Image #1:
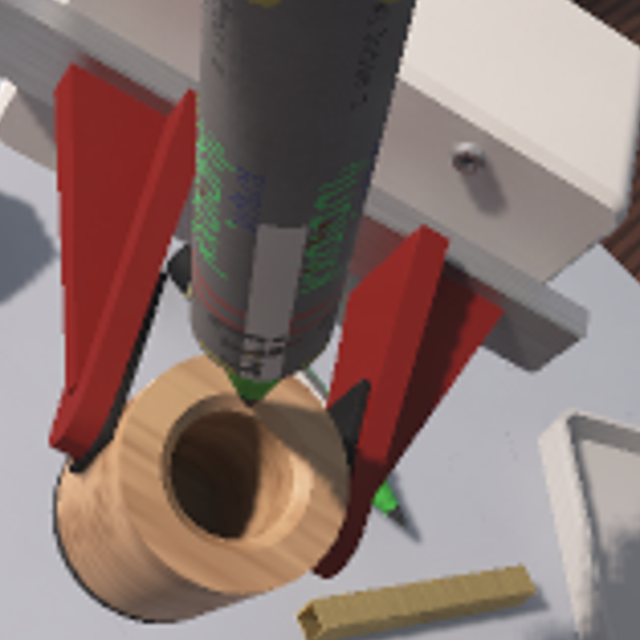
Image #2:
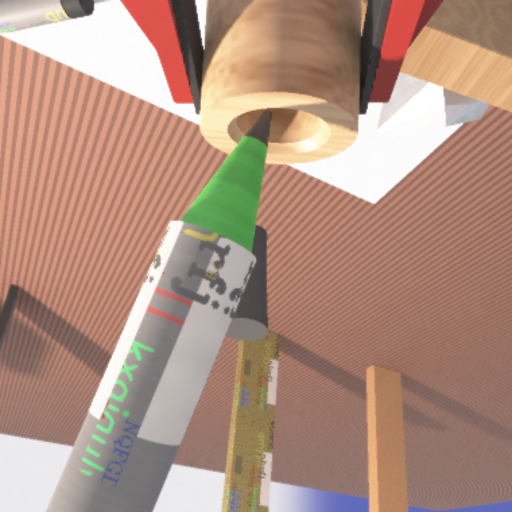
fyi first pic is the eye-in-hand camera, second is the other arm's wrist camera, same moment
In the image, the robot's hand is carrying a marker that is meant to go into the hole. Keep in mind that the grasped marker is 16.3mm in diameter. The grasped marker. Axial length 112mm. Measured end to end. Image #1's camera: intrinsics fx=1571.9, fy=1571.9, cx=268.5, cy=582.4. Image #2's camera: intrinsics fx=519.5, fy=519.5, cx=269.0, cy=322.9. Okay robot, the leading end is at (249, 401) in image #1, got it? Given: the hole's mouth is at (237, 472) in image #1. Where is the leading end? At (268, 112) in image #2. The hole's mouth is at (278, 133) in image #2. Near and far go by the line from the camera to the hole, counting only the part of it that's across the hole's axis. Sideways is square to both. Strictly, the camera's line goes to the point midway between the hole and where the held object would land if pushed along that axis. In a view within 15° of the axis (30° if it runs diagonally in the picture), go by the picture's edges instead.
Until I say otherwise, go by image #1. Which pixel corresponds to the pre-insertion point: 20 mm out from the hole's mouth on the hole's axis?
(300, 436)
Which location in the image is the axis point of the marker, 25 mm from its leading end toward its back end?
(262, 315)
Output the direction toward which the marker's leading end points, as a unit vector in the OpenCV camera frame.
[-0.07, 0.27, 0.96]
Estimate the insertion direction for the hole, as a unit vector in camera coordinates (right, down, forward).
[-0.38, 0.14, 0.91]
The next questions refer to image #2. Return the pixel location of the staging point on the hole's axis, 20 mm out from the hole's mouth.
(274, 233)
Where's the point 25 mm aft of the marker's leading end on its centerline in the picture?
(214, 239)
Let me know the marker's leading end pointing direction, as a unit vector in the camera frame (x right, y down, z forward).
[0.38, -0.92, 0.08]
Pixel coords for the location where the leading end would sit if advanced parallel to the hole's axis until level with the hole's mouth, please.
(268, 110)
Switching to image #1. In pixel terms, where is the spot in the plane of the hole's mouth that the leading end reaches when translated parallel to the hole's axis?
(248, 401)
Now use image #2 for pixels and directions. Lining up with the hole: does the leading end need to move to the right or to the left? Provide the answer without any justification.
Right
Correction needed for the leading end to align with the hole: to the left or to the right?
Right
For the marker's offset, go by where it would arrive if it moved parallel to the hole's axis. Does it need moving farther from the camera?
Yes.
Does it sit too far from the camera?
No.
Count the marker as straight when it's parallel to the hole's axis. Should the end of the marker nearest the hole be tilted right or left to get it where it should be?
left
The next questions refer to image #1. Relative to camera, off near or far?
Far
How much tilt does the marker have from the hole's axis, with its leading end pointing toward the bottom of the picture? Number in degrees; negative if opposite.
+16
